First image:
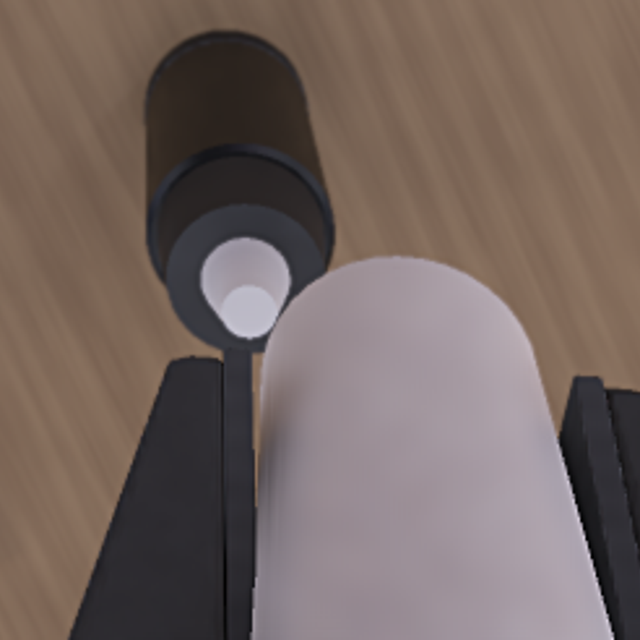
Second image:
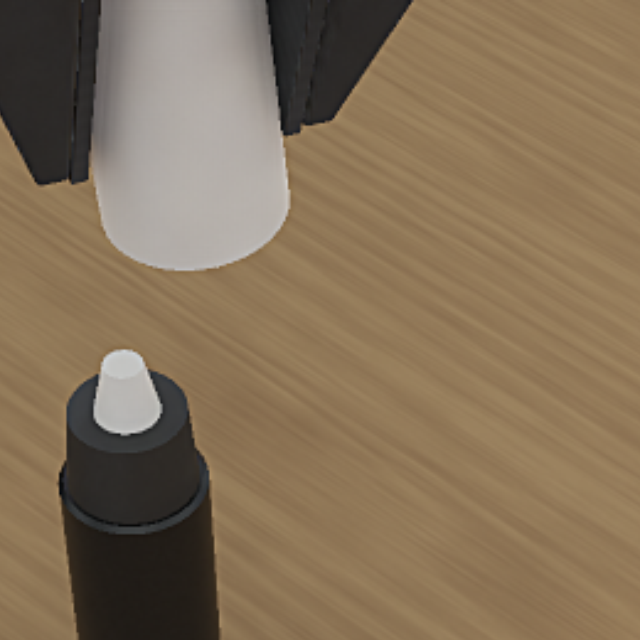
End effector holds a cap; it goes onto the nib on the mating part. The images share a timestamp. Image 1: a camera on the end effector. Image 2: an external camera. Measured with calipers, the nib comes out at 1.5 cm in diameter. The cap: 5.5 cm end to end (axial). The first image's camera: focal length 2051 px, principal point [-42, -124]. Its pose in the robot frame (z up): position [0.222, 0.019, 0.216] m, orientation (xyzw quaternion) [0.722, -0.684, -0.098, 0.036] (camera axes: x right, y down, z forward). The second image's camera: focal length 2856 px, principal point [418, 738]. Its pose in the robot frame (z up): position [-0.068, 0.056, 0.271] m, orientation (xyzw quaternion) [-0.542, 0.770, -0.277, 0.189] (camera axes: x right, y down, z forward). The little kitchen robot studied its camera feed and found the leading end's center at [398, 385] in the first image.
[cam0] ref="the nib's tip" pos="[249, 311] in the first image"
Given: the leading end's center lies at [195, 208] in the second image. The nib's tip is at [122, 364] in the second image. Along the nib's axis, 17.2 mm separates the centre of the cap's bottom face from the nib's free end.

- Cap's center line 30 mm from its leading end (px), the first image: [423, 597]
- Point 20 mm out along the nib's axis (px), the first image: [262, 421]
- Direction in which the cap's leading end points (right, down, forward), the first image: [0.16, -0.17, 0.97]
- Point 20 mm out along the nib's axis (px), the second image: [109, 221]
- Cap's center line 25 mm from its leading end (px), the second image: [165, 13]
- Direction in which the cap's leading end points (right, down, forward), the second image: [0.06, 0.62, 0.78]
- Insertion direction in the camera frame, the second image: [-0.01, 0.63, 0.77]
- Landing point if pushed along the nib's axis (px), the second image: [203, 329]
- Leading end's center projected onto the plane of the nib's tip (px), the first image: [373, 294]

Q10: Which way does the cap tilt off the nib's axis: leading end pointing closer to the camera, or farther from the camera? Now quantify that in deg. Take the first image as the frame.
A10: Farther, 1.4°

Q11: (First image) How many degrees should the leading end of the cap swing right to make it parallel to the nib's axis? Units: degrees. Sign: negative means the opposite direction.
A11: -3.6

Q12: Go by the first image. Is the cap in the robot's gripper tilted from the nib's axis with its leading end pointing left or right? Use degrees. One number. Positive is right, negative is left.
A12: 3.6

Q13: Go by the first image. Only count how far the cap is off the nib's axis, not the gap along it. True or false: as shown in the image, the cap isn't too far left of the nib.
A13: True

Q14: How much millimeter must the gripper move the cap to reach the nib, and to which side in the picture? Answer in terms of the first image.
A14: 10.1 mm to the left

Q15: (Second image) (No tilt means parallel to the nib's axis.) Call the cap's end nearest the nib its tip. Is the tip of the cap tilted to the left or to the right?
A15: The tip is tilted to the right.

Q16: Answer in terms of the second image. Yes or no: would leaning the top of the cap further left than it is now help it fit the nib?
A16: no

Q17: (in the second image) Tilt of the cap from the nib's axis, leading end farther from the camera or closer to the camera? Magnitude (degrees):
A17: Farther, 0.5°
